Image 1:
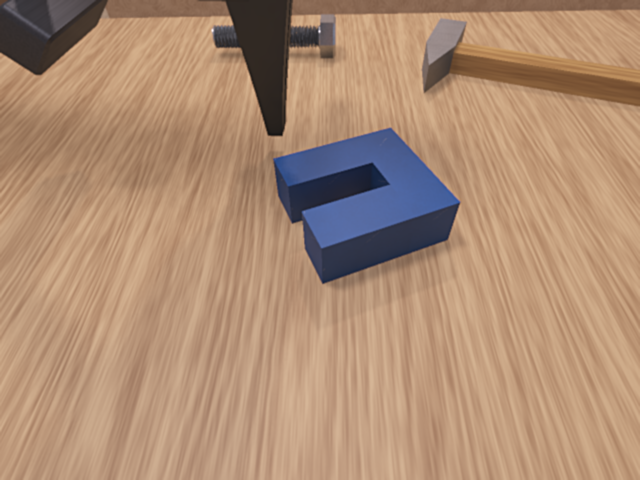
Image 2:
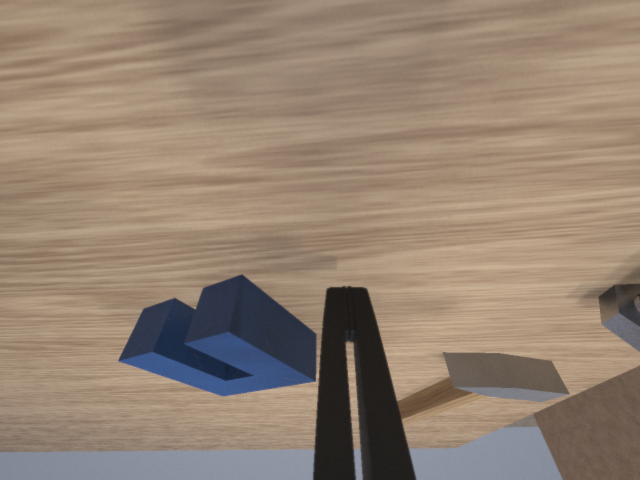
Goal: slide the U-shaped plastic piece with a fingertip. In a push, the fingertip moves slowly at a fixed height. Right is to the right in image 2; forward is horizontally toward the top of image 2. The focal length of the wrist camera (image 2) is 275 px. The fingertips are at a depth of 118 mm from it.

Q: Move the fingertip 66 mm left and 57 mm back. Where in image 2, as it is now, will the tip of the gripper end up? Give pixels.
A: (225, 344)

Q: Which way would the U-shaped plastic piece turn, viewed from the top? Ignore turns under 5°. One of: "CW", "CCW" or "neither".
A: CCW
